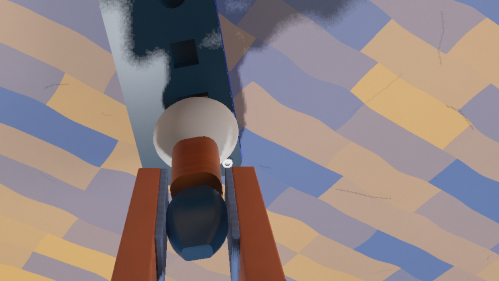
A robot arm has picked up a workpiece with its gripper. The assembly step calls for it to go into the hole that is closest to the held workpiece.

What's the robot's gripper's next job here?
It's lined up and straight, so guide it straight in.
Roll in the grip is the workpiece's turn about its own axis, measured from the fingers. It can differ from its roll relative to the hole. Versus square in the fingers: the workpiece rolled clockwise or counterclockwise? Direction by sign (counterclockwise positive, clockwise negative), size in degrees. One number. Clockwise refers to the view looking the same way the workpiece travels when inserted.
10
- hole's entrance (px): (195, 109)
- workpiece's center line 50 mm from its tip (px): (196, 178)
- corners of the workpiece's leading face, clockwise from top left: (181, 101), (204, 97), (208, 118), (186, 122)
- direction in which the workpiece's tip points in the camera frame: [0.01, -0.50, 0.86]
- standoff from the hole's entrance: 1.0 mm
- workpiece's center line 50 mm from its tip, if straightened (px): (196, 178)
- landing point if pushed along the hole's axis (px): (195, 109)
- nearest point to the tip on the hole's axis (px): (195, 110)
